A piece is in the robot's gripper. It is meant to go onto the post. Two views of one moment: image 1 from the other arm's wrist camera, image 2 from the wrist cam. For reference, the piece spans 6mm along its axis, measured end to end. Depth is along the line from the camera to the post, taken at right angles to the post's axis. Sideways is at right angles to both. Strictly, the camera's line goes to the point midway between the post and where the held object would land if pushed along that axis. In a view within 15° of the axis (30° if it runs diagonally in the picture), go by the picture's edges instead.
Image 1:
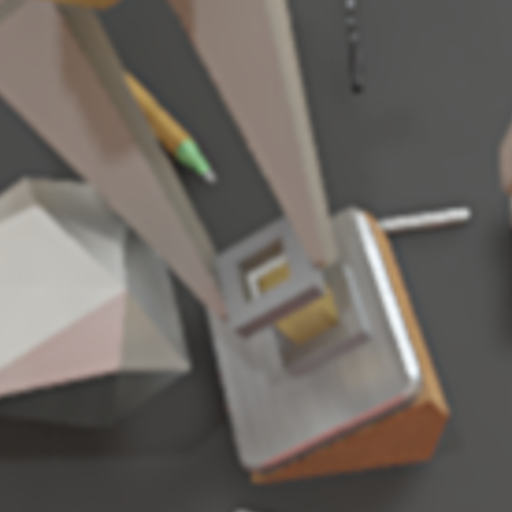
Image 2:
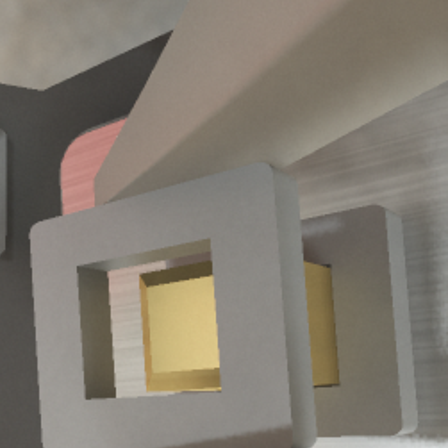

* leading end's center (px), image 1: [275, 282]
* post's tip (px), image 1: [277, 282]
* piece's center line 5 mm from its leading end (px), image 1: [265, 272]
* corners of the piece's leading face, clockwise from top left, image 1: [227, 269], [306, 222], [327, 295], [243, 341]
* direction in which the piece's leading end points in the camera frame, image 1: [0.56, 0.36, 0.75]
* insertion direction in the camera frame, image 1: [0.56, 0.34, 0.76]
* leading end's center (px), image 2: [173, 326]
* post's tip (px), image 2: [191, 324]
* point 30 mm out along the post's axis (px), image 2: [7, 307]
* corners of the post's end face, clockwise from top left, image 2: [146, 287], [233, 271], [240, 365], [152, 373]
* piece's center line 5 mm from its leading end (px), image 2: [149, 324]
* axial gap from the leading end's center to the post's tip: 1.7 mm
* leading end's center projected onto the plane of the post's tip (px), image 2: [181, 327]
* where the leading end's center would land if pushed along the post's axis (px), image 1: [278, 284]

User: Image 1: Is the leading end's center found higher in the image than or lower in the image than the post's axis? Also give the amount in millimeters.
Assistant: 0.3 mm lower

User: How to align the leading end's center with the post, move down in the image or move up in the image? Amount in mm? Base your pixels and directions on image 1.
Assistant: 0.3 mm up

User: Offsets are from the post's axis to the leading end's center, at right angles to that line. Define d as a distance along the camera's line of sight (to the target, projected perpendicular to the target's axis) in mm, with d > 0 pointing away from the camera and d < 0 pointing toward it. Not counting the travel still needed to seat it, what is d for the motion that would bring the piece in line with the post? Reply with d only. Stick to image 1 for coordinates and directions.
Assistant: 1.1

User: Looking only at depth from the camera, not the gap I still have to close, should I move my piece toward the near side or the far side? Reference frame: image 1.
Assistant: Toward the far side.

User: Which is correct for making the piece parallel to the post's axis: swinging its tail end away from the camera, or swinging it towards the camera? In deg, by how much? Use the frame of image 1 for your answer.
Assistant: 1° towards
